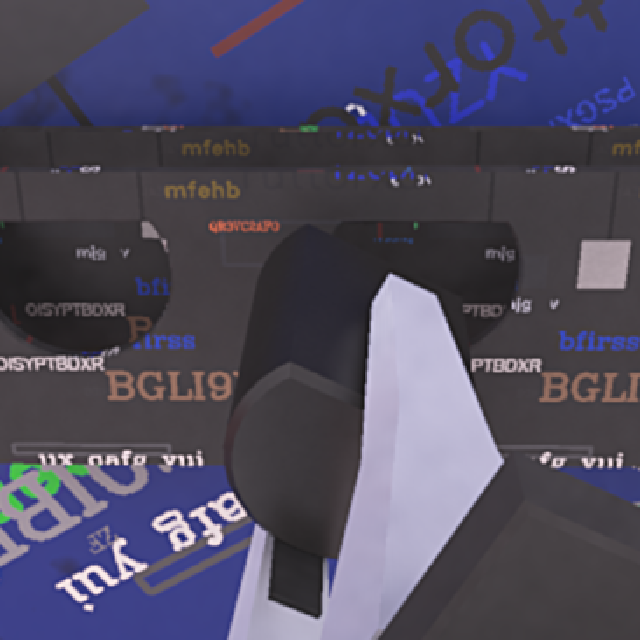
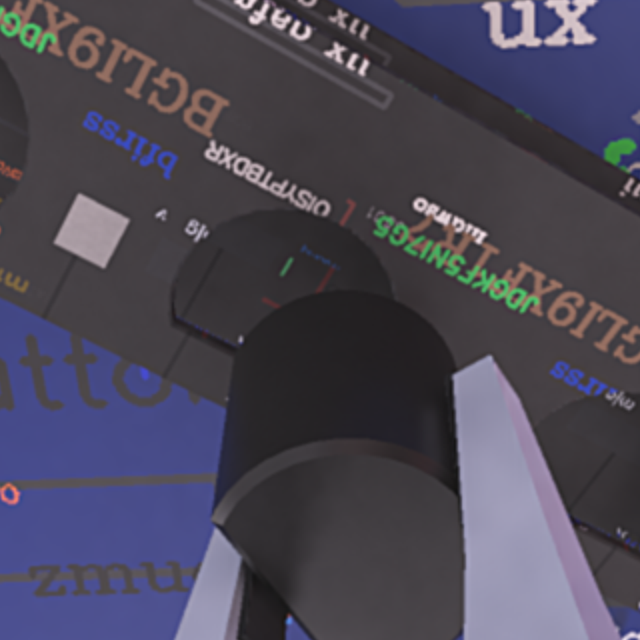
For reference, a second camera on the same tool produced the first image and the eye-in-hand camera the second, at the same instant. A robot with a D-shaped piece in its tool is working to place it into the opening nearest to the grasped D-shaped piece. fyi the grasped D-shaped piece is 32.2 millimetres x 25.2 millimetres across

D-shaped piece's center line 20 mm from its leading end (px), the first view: [355, 374]
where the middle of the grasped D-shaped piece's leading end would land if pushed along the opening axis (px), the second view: [344, 353]
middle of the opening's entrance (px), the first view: [422, 275]
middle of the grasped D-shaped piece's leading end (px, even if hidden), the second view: [343, 393]
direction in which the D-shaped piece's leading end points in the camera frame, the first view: [0.04, -0.48, 0.88]
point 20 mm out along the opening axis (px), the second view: [274, 382]

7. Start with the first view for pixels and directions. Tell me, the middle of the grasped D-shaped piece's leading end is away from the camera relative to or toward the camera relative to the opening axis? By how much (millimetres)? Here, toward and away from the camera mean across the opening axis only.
toward, 2 mm

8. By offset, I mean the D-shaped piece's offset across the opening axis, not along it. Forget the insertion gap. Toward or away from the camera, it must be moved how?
Away from the camera
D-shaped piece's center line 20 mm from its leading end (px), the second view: [345, 470]

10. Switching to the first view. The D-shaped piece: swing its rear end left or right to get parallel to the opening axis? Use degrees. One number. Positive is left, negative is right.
-1

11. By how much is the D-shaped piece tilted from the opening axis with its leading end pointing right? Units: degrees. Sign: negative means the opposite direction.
+1
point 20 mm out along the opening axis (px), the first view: [430, 334]

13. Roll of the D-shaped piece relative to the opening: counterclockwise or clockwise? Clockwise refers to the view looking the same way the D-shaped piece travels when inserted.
clockwise

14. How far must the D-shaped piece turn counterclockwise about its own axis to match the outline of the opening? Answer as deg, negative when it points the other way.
+27
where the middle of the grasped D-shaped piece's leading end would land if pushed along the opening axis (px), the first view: [357, 270]
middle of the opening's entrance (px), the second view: [283, 315]

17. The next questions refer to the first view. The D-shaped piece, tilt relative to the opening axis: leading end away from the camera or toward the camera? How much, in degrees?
toward, 2°

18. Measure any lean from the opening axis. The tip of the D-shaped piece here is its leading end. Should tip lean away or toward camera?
away
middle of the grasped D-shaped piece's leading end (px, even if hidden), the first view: [357, 304]
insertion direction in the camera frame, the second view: [0.02, -0.45, 0.89]
